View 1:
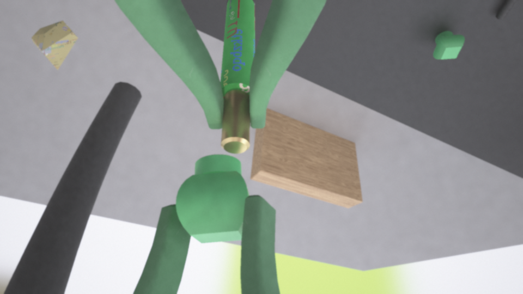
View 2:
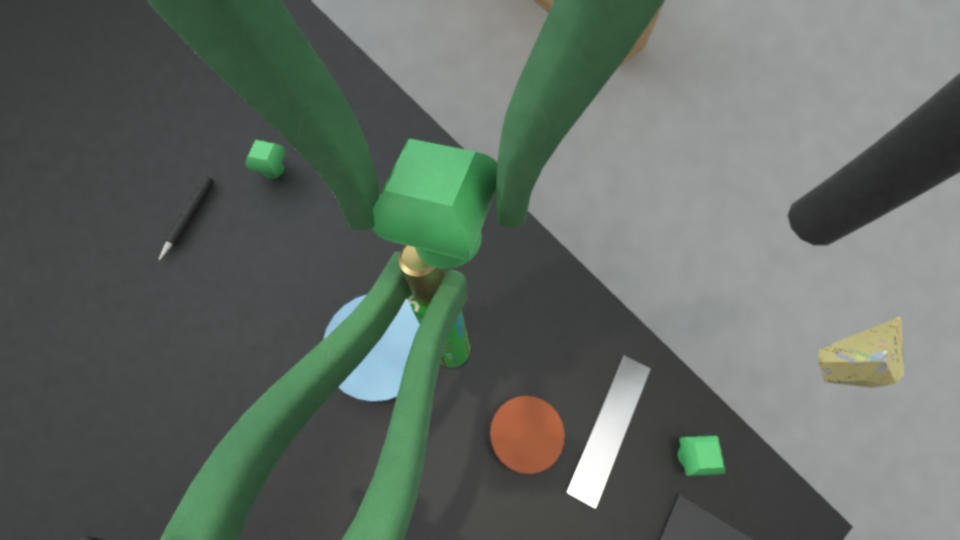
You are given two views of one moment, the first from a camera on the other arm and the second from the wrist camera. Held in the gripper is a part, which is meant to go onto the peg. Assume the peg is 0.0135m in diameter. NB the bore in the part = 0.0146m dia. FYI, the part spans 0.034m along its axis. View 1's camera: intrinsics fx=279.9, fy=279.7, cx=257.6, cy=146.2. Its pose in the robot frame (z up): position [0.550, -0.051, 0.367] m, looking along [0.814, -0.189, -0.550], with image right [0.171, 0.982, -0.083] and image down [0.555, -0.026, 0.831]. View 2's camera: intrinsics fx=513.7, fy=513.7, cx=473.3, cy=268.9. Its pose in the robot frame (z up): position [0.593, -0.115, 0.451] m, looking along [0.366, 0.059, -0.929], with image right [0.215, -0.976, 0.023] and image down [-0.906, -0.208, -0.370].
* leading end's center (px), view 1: (218, 164)
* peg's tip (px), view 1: (235, 147)
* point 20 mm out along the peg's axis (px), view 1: (233, 187)
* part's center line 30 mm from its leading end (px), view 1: (218, 228)
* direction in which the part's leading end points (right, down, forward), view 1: [-0.07, -0.87, 0.49]
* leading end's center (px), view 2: (447, 239)
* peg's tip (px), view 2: (418, 255)
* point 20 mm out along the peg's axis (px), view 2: (407, 226)
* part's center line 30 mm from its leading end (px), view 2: (432, 179)
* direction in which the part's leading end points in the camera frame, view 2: [0.09, 0.48, 0.87]
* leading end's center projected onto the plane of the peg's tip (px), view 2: (449, 246)
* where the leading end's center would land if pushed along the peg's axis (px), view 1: (219, 155)
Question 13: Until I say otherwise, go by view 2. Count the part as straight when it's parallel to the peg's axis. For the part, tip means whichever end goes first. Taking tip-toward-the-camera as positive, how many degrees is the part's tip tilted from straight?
5 degrees
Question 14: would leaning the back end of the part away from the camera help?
no
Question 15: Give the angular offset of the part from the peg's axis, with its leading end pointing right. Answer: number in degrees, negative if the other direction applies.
0
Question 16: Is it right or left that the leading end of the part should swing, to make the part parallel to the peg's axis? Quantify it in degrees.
0°
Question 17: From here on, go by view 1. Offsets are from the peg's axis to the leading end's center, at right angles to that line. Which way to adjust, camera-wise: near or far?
Near.
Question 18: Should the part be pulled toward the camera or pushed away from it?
pulled
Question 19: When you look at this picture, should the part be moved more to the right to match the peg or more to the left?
right
